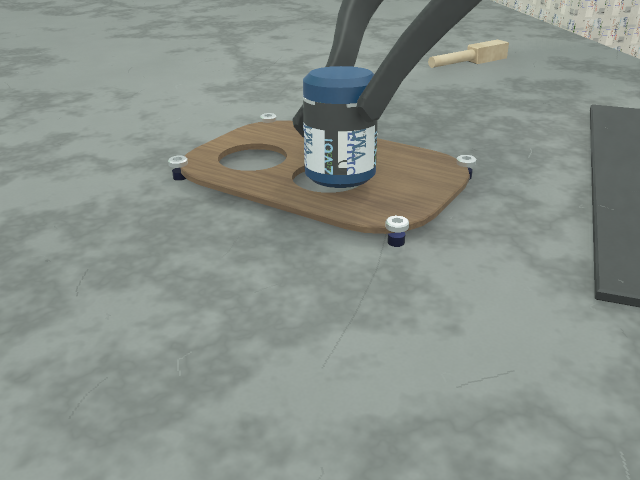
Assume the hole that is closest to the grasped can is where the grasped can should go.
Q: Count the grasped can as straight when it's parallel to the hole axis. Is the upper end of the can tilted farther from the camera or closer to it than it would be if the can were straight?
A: farther

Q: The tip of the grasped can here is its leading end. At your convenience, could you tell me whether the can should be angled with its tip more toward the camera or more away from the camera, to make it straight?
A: Away

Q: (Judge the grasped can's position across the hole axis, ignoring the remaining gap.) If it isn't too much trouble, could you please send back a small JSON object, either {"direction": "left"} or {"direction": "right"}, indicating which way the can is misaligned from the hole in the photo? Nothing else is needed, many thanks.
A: {"direction": "right"}

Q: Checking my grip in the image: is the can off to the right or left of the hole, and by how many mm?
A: Right, 3.7 mm

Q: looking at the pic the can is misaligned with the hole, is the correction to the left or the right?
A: to the left

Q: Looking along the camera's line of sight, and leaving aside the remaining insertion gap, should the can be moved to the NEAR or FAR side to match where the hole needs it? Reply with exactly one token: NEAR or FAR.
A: FAR
